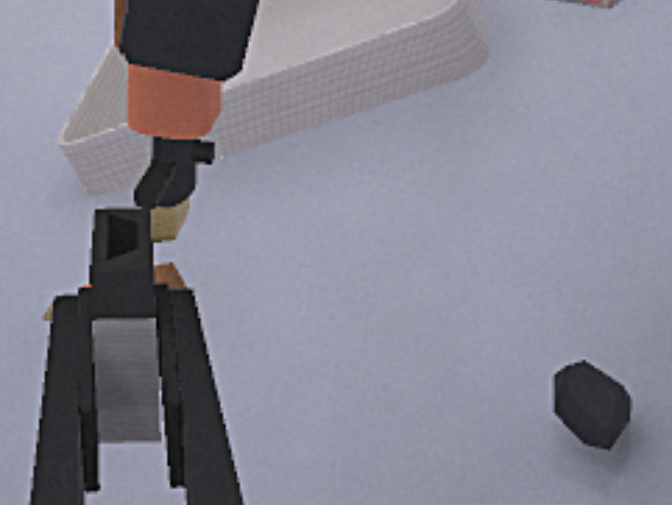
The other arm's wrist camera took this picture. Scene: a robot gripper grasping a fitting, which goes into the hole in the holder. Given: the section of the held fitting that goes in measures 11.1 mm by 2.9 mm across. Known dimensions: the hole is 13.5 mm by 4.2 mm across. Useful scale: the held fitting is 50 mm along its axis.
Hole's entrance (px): (122, 235)
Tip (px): (172, 227)
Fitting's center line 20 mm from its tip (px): (175, 84)
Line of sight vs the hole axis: 64°
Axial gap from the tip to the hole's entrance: 1 mm
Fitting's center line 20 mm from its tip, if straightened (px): (166, 81)
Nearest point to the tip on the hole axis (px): (121, 227)
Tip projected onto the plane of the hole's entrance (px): (172, 235)

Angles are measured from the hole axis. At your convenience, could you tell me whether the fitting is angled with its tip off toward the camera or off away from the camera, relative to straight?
Away

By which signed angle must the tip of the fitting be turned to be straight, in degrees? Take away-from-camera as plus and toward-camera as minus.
-3°

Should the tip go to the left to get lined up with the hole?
Yes

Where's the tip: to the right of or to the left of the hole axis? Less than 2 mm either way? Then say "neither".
Right

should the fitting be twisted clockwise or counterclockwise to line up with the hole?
counterclockwise

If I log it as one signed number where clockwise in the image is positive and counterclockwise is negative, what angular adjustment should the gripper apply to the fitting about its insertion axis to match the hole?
-16°

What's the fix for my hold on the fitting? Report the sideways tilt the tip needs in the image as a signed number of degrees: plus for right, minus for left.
3°
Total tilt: 5°
